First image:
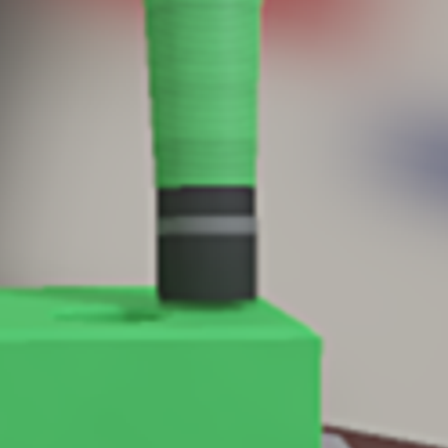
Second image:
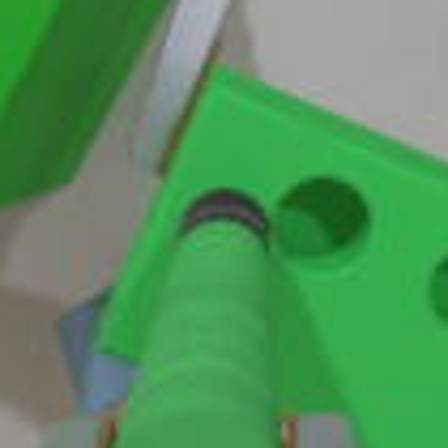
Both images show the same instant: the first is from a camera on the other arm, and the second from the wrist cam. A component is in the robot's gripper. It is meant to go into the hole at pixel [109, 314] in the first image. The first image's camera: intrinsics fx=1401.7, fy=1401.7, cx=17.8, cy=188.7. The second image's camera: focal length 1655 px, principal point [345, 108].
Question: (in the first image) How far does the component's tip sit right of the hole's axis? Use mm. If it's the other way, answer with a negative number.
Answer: +10.2
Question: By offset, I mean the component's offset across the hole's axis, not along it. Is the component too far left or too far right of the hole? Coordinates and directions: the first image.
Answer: right
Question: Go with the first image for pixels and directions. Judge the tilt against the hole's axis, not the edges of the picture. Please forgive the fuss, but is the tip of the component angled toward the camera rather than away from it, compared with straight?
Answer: Yes
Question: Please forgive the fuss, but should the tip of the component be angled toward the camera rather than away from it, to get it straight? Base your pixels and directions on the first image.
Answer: No
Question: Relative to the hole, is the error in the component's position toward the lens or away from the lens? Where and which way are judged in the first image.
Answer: Away from the lens
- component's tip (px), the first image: [207, 300]
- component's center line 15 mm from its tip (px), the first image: [204, 160]
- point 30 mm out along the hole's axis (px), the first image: [109, 21]
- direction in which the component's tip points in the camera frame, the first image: [0.01, 1.00, -0.06]
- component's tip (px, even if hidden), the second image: [225, 228]
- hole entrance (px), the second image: [322, 227]
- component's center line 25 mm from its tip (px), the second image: [216, 308]
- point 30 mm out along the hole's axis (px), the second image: [338, 297]
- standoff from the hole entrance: 0.7 mm
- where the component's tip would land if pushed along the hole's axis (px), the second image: [225, 227]
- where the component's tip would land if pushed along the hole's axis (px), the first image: [207, 307]
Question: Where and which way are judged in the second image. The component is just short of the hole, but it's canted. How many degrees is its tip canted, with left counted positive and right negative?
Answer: -2.3°
